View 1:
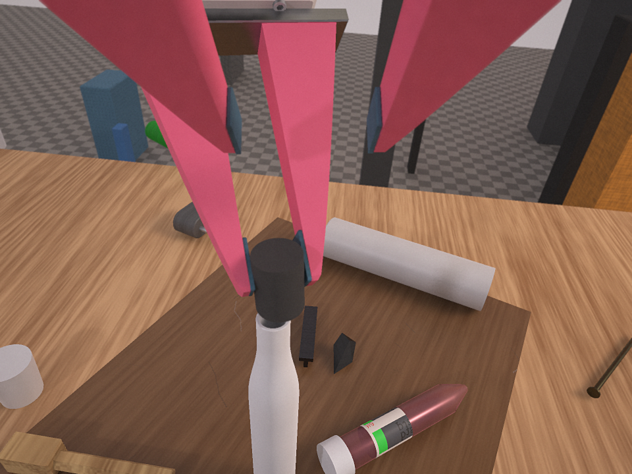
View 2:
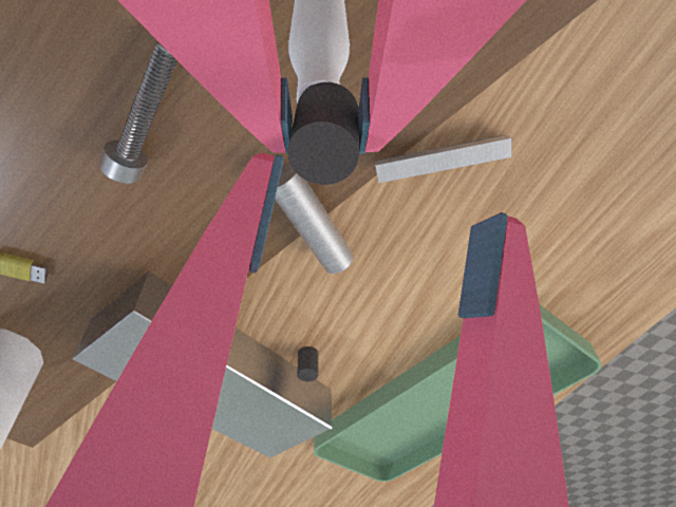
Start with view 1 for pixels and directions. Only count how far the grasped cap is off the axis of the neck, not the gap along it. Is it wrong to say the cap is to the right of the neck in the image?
No

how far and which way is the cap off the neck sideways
2 mm right

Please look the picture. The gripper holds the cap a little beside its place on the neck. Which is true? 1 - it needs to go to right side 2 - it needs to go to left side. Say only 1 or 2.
2

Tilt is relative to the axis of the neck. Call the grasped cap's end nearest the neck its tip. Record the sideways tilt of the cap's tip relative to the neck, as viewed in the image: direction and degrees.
Right, 2.9°

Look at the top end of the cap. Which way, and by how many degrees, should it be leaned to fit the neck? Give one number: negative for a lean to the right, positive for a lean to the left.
-2.9°

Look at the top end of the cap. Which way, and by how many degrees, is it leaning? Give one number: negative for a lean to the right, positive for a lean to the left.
+2.9°
